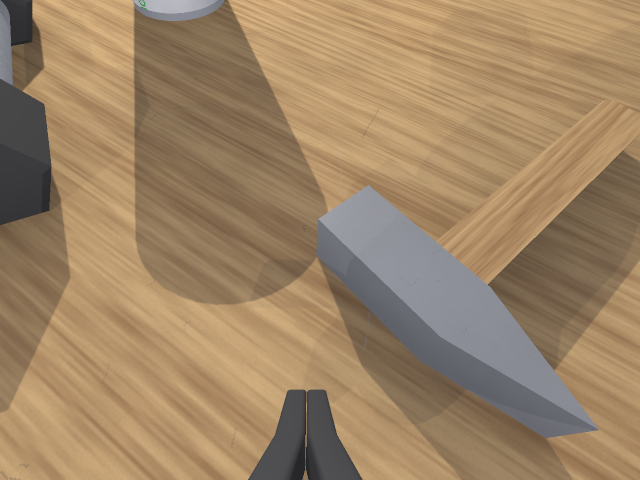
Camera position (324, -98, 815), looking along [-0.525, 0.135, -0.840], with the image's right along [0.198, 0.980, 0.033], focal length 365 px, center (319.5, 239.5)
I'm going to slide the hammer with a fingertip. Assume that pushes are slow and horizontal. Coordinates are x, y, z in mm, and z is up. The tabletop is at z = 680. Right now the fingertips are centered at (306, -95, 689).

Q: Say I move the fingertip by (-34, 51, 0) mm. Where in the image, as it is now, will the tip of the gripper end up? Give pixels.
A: (422, 284)

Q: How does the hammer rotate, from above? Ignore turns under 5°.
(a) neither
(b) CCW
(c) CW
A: a
